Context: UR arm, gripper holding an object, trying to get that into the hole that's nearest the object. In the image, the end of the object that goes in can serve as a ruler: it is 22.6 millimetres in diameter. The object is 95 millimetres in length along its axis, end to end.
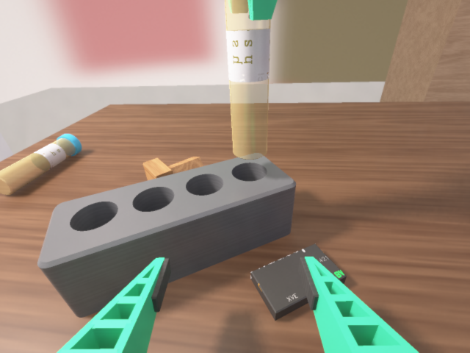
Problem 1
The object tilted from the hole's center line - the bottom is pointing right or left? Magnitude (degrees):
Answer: 0°

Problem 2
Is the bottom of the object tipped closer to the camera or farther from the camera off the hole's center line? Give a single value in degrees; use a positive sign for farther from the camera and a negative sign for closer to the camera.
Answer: 0

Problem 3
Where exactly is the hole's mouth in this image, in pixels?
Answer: [249, 171]

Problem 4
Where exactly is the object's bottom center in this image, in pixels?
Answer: [250, 152]

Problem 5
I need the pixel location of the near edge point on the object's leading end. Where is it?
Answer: [250, 159]

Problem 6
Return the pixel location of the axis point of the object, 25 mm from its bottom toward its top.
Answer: [249, 116]

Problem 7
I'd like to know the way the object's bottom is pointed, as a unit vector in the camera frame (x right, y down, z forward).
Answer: [0.05, 0.84, 0.53]

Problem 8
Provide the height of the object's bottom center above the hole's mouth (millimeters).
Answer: 15.4

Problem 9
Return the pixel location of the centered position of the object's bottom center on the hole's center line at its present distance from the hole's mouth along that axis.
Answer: [249, 152]

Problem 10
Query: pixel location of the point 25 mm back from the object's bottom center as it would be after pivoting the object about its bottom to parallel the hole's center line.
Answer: [249, 116]

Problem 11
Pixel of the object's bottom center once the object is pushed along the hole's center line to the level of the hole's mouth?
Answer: [250, 171]
